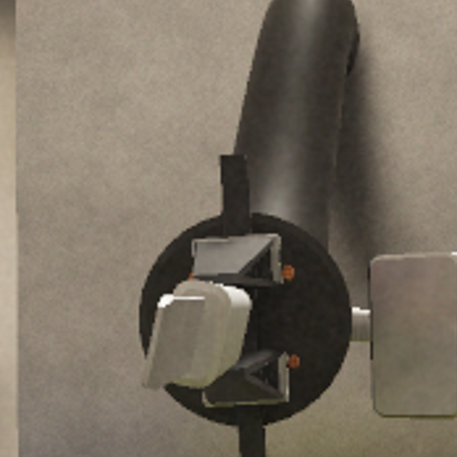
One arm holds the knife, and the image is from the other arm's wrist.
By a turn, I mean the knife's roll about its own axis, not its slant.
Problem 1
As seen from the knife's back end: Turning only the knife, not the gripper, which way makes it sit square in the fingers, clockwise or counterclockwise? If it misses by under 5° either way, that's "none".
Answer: Clockwise
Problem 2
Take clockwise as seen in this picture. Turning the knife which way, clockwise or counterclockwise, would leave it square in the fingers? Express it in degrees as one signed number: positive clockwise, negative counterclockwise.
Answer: -16
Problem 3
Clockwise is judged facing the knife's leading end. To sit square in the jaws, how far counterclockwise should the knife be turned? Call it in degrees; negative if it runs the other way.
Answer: 16
